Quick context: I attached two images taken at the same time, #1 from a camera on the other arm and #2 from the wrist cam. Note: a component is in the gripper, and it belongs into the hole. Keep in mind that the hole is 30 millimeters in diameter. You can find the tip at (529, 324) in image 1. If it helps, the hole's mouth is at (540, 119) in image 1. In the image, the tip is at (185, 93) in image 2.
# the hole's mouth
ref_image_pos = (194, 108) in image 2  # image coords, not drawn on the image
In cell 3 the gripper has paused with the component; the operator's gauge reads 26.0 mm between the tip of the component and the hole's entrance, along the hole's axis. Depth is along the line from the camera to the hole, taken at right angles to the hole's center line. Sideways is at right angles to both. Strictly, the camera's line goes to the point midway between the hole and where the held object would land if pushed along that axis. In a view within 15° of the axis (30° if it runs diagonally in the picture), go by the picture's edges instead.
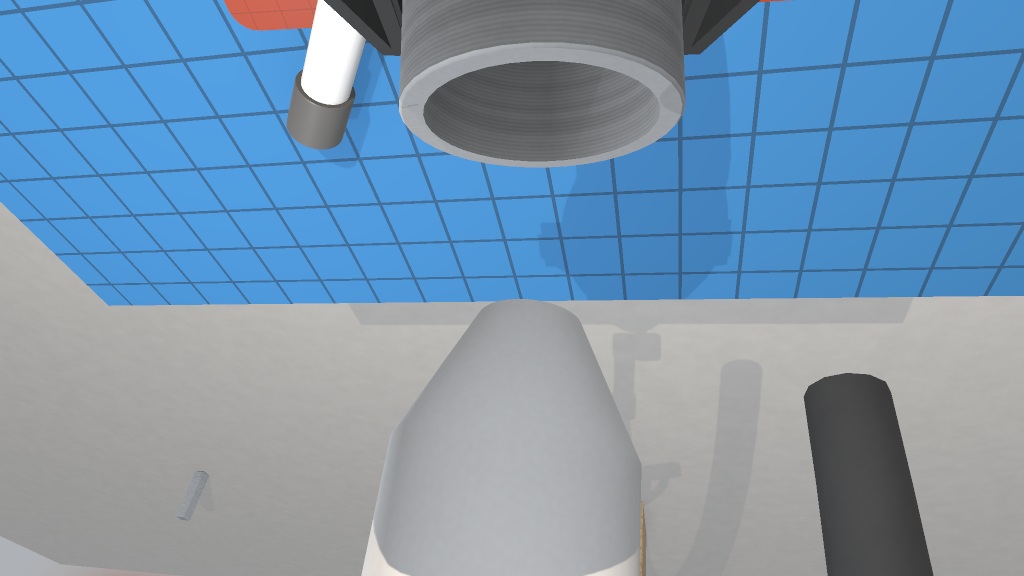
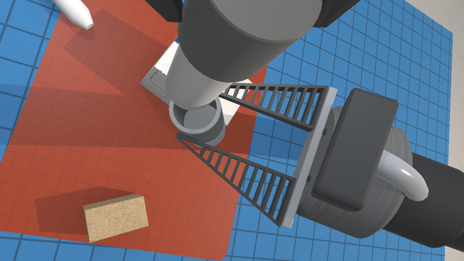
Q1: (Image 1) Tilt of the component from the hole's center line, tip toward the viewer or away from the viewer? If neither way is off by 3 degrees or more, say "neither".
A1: away
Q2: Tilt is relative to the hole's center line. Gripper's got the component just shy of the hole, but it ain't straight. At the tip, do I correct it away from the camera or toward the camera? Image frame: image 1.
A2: Toward
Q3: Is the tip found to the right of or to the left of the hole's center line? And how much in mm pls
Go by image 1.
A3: left, 1.4 mm
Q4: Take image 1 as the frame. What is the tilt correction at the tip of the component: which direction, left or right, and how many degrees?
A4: Left, 6°
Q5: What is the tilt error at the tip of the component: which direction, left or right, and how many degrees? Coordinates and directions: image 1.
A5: Right, 6°
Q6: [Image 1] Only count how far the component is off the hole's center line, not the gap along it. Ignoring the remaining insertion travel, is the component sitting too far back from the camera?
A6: Yes.
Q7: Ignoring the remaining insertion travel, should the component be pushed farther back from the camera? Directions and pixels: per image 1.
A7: No.
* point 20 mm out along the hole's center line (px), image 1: (541, 272)
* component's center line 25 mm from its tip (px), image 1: (506, 531)
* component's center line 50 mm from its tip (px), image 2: (205, 64)
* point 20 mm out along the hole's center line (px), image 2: (190, 99)
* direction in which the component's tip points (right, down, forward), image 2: [-0.32, 0.15, 0.94]
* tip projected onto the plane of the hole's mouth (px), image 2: (192, 104)
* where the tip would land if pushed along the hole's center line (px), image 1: (529, 128)
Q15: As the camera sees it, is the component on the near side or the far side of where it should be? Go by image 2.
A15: the far side
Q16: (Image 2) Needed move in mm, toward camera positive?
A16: 2.9 mm
